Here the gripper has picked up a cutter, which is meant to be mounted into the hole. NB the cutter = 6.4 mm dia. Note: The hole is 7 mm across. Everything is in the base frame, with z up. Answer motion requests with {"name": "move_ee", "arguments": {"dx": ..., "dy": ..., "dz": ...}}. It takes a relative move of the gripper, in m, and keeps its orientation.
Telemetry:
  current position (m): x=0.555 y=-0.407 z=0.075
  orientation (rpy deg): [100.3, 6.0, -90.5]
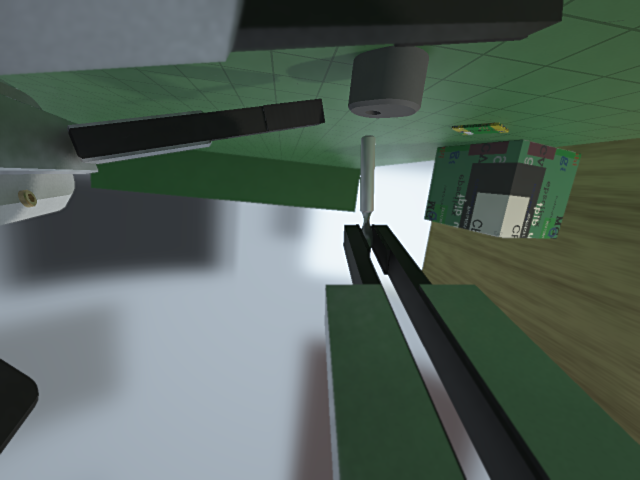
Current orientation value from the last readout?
[100.3, 6.0, -90.5]
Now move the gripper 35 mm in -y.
{"name": "move_ee", "arguments": {"dx": 0.000, "dy": -0.035, "dz": 0.000}}
